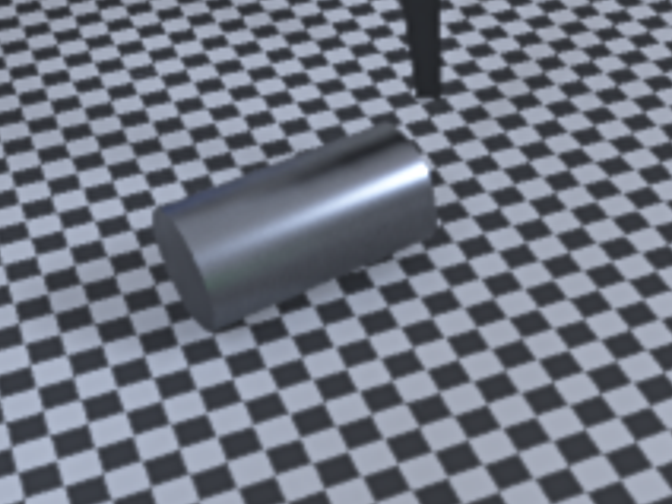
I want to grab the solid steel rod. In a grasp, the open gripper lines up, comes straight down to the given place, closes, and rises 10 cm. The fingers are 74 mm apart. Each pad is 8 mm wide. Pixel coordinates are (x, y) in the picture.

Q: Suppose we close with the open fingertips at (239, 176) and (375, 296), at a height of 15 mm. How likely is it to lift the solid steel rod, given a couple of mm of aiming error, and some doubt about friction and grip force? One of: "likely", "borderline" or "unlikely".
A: likely
